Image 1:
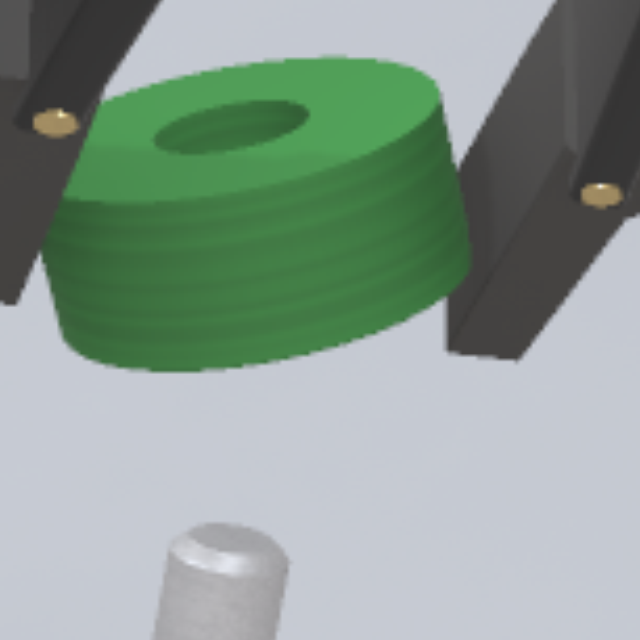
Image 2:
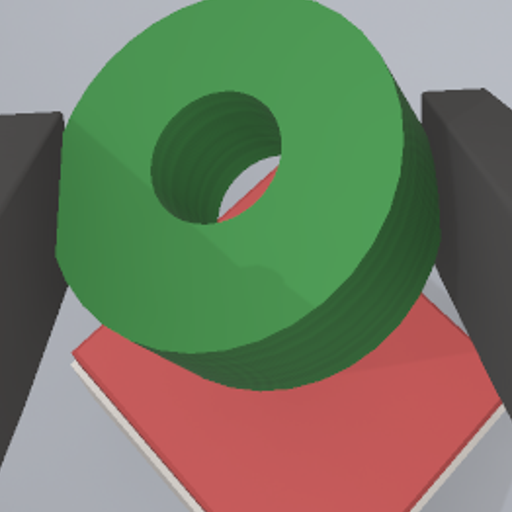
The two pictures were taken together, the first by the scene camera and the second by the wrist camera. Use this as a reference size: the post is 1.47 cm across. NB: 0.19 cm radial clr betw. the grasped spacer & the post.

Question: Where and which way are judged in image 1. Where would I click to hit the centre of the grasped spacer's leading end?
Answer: (269, 291)
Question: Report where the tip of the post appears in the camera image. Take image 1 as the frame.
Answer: (232, 539)
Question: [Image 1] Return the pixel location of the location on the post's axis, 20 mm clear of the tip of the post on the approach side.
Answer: (259, 390)
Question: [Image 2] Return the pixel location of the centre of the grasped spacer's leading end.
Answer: (275, 214)
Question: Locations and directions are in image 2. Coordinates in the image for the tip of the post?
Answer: (282, 276)
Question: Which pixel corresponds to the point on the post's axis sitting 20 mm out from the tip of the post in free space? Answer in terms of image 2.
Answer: (283, 234)
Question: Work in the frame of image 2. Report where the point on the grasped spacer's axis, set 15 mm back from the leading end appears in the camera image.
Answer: (235, 175)
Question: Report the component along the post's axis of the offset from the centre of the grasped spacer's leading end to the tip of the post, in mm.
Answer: 33.7
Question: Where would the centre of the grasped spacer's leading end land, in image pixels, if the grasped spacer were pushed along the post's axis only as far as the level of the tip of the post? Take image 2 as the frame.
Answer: (275, 288)
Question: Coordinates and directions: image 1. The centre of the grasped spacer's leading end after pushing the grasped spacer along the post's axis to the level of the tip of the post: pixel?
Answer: (223, 544)
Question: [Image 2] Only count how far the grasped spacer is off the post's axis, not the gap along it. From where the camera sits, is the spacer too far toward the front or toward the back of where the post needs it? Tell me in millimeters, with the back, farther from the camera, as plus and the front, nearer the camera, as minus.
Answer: -2.2 mm
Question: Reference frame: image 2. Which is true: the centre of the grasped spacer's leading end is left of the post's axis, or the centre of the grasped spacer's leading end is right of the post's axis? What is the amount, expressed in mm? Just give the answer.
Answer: 1.2 mm left
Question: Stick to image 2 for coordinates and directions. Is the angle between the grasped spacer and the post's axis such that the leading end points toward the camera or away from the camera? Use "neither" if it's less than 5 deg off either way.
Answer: neither
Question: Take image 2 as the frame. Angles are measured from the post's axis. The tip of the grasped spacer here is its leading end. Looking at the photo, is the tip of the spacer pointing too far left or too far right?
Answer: It's pointing too far right.
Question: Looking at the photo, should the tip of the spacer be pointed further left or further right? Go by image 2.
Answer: It should be pointed further left.
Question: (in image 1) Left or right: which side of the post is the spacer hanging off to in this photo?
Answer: left
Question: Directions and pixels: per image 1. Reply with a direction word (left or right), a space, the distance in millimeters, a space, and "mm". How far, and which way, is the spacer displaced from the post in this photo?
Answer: left 1.0 mm
